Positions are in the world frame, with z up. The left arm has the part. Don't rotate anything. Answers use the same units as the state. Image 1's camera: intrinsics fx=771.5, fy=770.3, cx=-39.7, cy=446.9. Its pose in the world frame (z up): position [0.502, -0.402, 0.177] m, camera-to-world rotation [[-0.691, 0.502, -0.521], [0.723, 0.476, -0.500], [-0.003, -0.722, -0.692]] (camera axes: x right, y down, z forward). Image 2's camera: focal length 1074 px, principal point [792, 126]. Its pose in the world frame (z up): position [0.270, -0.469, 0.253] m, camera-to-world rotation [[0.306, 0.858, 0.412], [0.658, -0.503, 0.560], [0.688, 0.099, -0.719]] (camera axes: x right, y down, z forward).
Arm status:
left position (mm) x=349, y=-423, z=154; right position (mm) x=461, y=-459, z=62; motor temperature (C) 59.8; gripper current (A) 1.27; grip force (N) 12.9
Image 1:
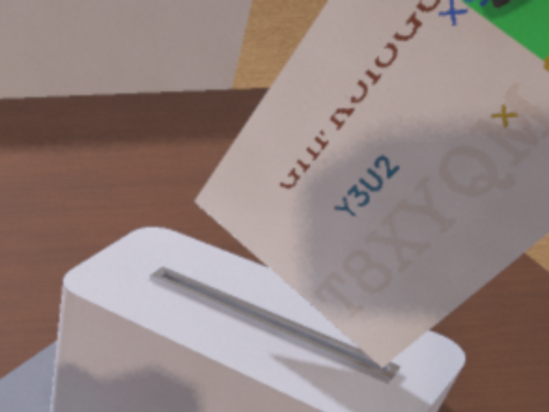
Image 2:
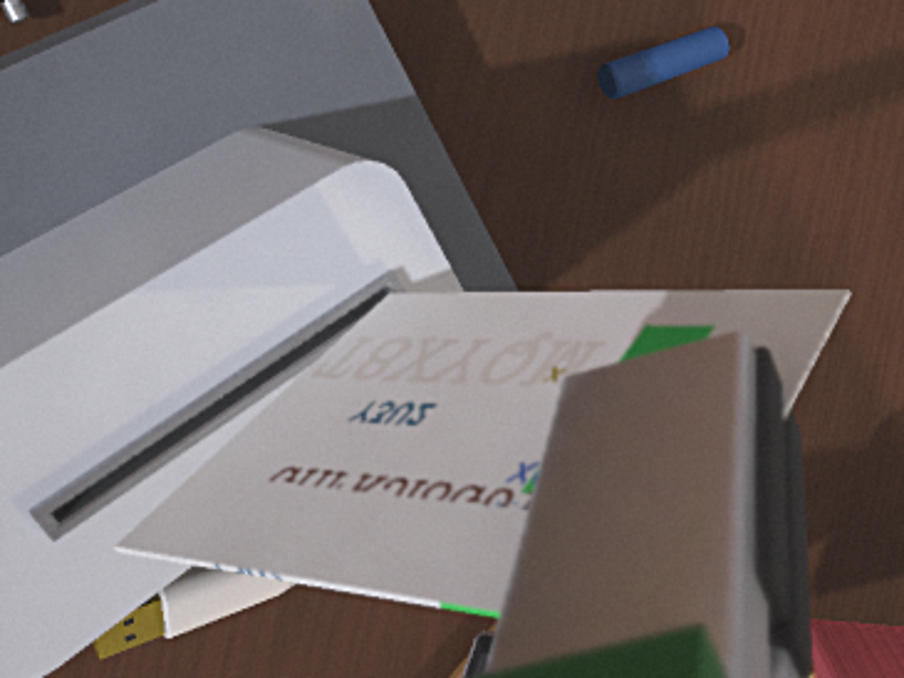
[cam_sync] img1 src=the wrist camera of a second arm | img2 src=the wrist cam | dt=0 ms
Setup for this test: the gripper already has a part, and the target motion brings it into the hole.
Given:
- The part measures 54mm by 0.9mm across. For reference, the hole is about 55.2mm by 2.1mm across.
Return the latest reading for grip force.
12.9 N
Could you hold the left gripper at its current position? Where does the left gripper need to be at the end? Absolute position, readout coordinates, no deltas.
x=349, y=-423, z=154
